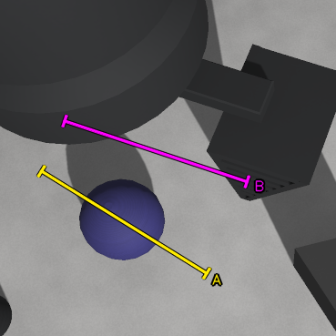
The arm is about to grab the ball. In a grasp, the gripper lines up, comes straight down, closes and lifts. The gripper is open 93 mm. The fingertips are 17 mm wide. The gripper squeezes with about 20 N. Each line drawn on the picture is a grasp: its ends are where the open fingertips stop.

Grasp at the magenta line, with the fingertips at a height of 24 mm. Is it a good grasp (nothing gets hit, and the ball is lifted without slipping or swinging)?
No.
